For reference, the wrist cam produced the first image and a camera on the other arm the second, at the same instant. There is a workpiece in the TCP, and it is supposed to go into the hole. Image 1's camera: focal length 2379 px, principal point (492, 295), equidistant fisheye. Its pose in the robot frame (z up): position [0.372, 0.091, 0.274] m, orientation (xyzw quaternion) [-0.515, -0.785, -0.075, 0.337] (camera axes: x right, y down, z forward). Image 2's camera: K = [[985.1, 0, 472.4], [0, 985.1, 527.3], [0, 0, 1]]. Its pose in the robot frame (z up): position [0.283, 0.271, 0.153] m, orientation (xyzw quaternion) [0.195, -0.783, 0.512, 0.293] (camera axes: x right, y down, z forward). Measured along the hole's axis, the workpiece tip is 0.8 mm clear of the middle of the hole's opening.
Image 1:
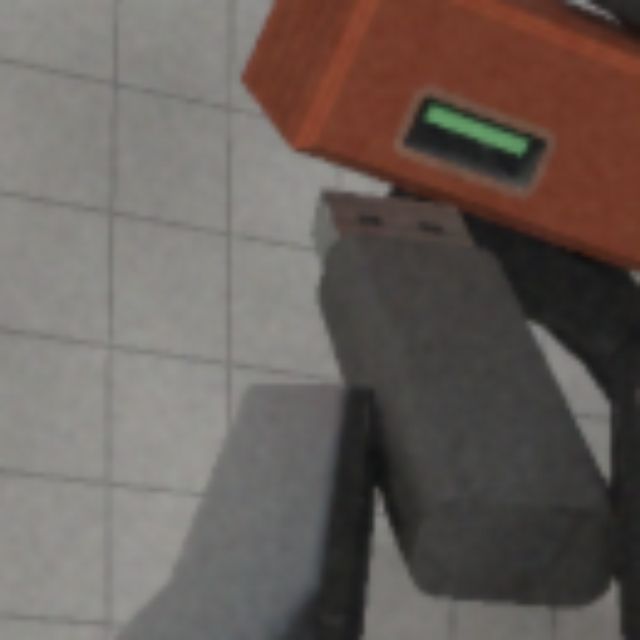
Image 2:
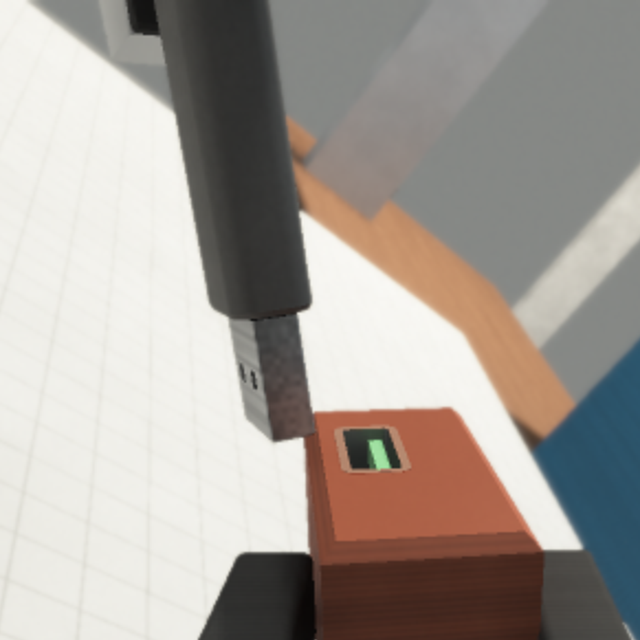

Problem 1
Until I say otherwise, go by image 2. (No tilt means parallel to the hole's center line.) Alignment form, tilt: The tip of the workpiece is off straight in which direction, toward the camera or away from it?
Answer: The tip is off straight by 4° toward the camera.
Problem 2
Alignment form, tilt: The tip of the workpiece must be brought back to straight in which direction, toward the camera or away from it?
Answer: The tip must be brought back 4° away from the camera.
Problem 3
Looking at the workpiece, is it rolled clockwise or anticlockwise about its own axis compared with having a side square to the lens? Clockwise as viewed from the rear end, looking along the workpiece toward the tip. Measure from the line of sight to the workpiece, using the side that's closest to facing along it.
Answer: anticlockwise
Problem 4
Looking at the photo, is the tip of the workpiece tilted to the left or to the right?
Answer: To the right.
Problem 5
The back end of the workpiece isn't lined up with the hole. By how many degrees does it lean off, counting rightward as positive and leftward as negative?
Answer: -6°
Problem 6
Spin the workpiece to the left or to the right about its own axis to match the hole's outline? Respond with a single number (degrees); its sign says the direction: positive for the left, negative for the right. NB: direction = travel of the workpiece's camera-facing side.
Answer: +14
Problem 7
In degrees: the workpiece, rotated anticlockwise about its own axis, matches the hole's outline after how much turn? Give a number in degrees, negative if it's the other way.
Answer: -14
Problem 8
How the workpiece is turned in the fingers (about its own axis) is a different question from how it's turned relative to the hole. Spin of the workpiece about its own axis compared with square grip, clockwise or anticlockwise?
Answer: clockwise
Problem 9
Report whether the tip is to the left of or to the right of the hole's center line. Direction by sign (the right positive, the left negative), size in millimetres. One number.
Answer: -9.0
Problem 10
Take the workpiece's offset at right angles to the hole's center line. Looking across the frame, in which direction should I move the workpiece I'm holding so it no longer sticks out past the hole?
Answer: To the right.
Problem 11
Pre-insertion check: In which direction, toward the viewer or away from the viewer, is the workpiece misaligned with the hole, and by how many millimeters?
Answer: Away from the viewer, 4.8 mm
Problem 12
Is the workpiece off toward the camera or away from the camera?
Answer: away from the camera
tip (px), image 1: (383, 220)
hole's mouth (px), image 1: (476, 143)
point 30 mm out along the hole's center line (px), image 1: (599, 271)
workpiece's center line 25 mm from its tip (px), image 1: (438, 357)
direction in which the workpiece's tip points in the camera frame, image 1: [-0.21, -0.44, 0.87]
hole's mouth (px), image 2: (370, 448)
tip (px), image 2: (279, 427)
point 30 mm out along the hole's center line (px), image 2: (365, 122)
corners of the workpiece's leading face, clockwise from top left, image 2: (244, 420), (286, 412), (316, 435), (271, 444)
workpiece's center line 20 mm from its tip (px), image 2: (246, 223)
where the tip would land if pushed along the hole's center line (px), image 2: (279, 435)
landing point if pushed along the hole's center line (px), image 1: (380, 216)
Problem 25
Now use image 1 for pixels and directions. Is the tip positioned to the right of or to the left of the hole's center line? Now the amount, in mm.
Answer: 8.5 mm left
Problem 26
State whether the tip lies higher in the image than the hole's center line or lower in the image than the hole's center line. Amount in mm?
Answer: 5.7 mm lower
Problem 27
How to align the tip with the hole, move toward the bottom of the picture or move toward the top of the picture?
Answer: up
